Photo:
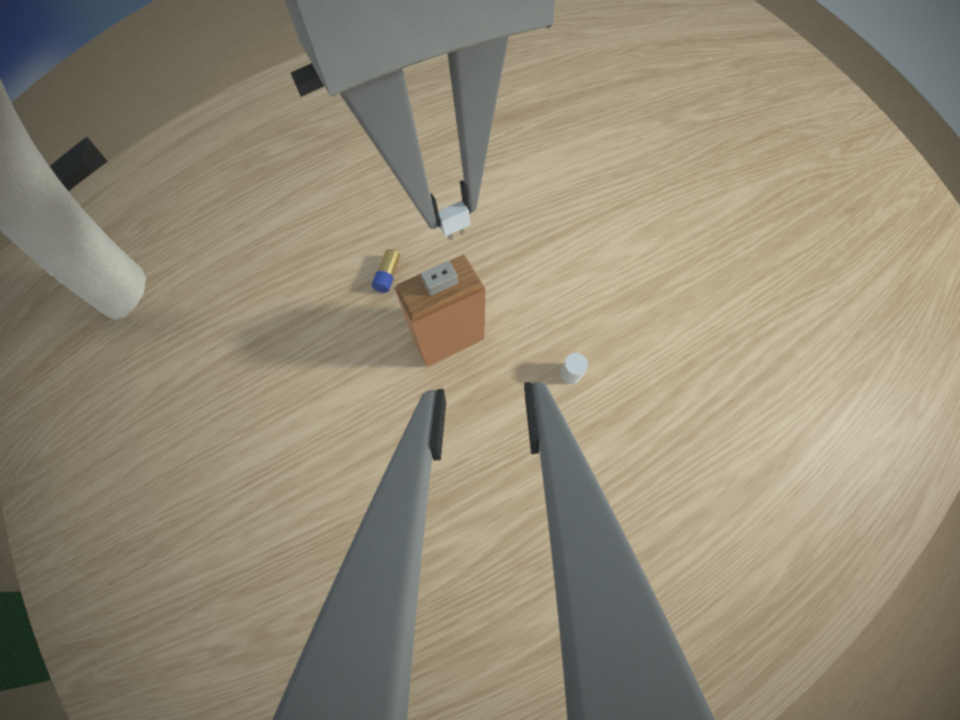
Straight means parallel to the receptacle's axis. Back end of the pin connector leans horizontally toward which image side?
Left

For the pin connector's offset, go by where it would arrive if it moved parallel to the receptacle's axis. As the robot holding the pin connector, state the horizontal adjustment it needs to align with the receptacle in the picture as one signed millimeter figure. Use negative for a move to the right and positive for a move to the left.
+14.5 mm

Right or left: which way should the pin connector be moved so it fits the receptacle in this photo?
left

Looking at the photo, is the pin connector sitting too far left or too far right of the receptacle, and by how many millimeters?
Too far right, 14.5 mm

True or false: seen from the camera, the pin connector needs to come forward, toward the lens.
True

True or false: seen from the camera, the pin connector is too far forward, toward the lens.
False

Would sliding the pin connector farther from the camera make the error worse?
Yes
